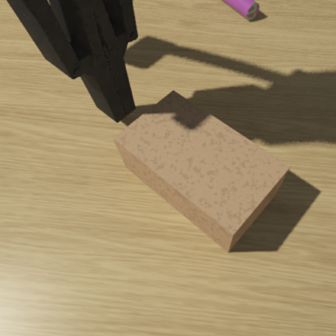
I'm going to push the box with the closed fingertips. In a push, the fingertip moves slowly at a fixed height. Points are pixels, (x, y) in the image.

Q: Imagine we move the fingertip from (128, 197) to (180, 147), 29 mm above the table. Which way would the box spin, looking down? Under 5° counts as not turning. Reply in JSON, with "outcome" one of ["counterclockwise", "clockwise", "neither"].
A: {"outcome": "clockwise"}
